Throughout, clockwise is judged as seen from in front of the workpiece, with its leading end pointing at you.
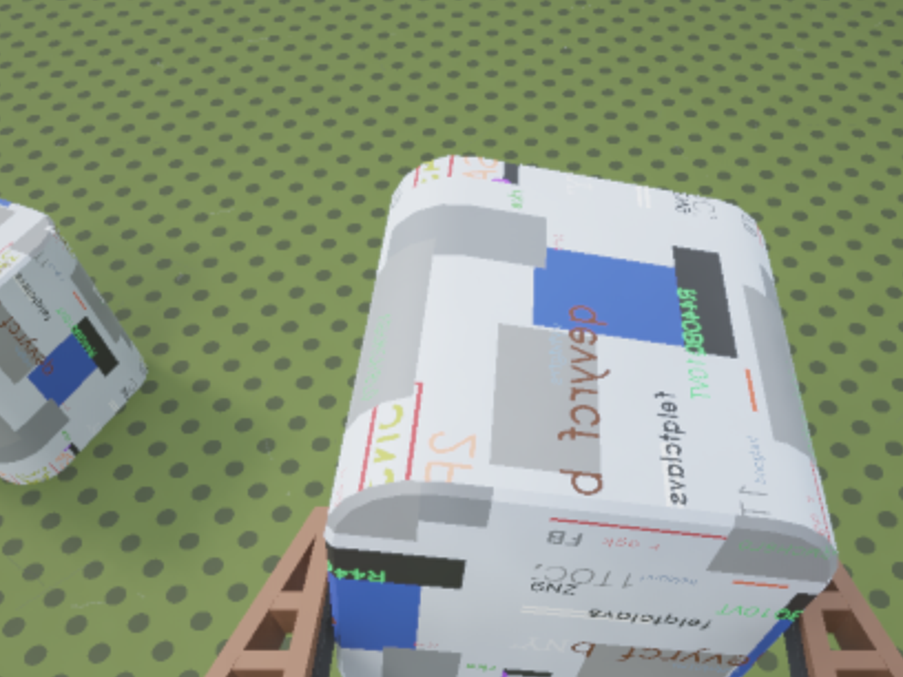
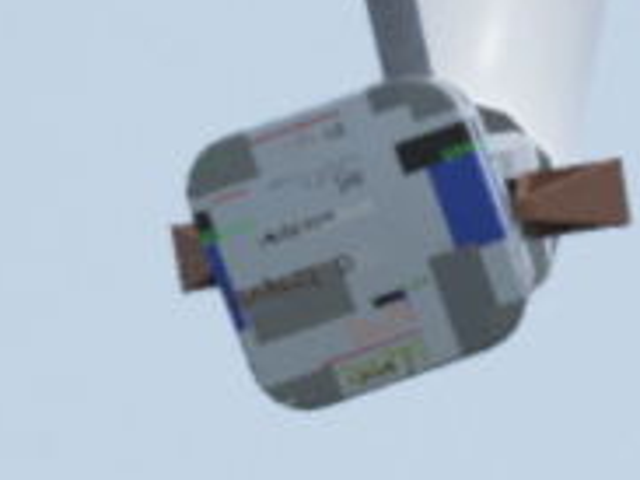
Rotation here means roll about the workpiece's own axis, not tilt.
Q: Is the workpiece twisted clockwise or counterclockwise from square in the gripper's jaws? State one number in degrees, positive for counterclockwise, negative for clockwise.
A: 11
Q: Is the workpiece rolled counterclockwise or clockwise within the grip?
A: counterclockwise
